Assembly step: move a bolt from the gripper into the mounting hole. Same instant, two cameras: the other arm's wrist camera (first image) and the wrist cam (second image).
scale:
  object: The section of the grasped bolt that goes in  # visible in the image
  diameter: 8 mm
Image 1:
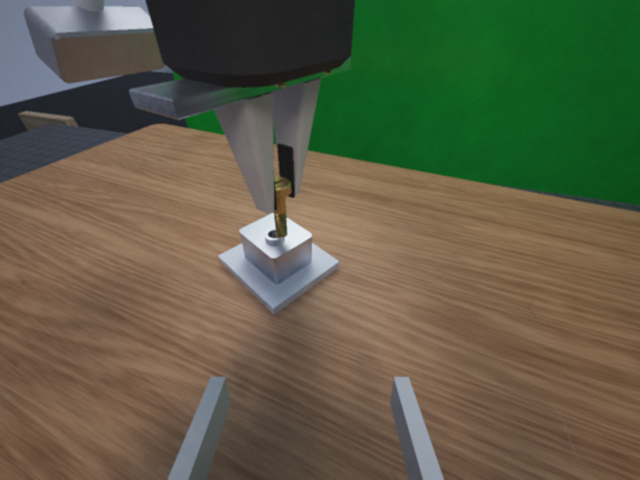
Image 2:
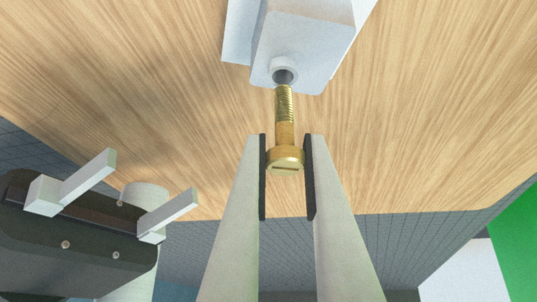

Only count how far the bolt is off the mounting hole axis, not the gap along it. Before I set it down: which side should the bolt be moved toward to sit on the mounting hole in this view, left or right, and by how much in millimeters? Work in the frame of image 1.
Left, 5 millimeters
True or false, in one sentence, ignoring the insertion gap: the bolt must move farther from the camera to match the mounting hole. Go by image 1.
True, it must move farther from the camera.
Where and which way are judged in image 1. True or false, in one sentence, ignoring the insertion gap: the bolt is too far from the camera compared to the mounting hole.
False, it is not too far from the camera.
